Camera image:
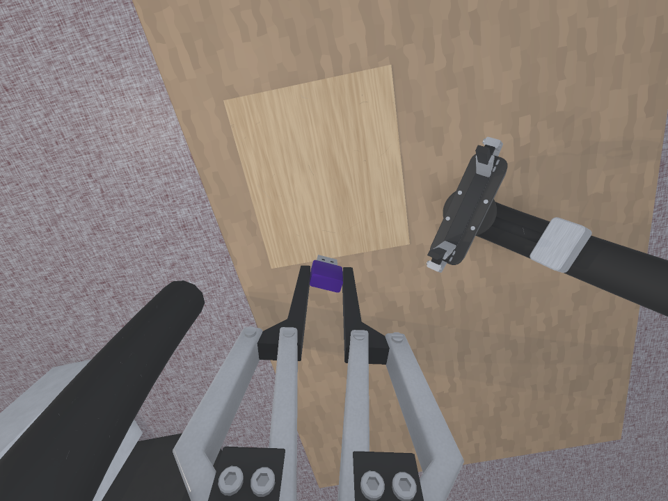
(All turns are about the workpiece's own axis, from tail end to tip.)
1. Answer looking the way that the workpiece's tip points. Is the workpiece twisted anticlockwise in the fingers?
no
